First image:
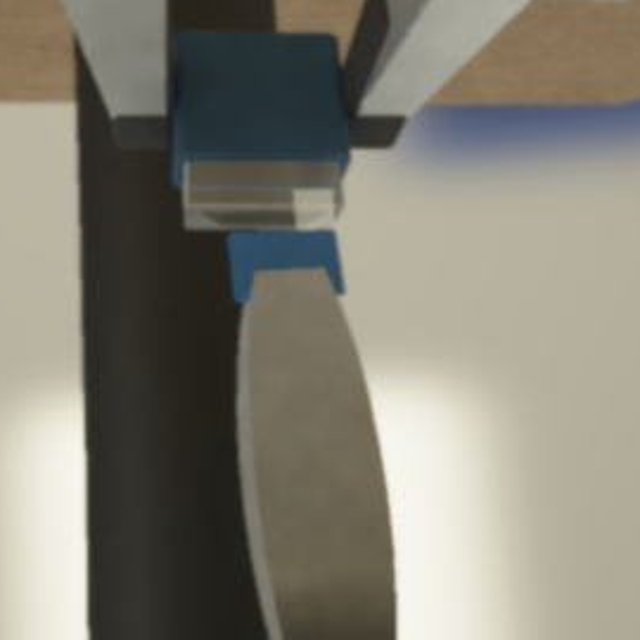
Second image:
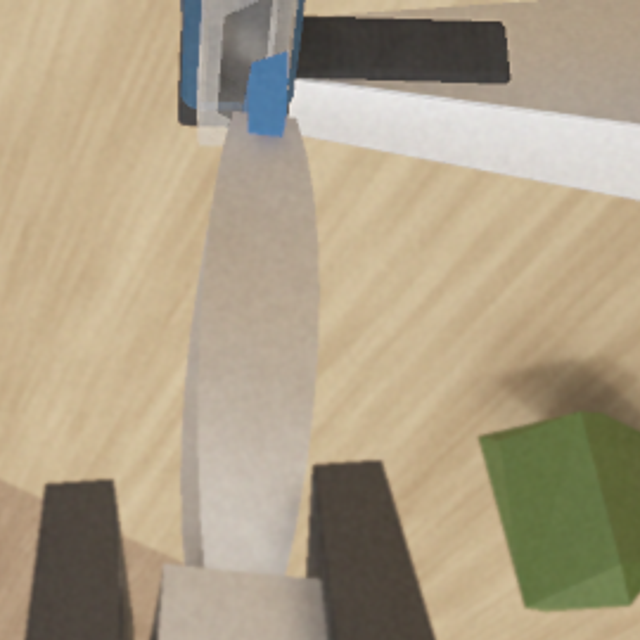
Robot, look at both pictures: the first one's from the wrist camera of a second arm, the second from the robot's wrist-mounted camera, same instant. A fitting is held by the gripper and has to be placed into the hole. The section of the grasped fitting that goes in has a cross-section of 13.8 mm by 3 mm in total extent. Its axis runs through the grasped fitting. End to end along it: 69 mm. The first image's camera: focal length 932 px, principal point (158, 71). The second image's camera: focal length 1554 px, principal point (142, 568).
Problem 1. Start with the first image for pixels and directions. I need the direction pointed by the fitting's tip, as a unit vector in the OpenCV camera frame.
[-0.07, -0.88, 0.46]
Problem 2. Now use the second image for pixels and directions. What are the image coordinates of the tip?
(260, 102)
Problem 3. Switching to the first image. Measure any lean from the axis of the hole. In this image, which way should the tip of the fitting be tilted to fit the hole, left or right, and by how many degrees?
Right, 4 degrees
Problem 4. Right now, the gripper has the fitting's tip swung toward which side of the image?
Left
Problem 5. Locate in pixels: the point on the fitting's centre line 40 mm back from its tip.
(326, 595)
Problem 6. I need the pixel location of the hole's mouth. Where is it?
(262, 219)
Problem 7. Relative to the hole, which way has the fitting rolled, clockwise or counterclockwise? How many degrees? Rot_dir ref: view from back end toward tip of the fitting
clockwise, 4°
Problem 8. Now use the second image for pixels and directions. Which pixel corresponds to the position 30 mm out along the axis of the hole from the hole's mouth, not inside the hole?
(256, 326)
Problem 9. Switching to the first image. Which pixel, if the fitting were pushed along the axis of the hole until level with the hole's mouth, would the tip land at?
(278, 215)
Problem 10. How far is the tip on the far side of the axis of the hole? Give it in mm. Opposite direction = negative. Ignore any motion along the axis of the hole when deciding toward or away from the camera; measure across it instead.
-1.1
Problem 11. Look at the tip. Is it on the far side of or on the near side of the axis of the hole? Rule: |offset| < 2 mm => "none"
none
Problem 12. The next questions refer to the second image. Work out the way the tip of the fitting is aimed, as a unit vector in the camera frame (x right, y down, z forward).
[0.07, -0.89, 0.45]
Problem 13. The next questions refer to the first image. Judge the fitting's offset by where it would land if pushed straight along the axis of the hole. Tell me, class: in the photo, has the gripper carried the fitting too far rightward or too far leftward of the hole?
It has carried it too far rightward.
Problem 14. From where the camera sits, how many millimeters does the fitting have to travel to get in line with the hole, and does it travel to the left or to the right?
2.0 mm, to the left
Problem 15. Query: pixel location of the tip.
(279, 234)
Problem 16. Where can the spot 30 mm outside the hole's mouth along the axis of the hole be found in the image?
(276, 468)
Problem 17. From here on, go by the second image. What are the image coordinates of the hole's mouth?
(246, 66)
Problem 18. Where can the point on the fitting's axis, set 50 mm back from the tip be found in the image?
(236, 602)
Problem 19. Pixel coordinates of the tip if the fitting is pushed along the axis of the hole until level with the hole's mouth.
(259, 82)
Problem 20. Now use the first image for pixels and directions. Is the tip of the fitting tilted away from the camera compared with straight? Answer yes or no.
no
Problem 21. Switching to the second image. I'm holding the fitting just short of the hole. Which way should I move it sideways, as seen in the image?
Left.
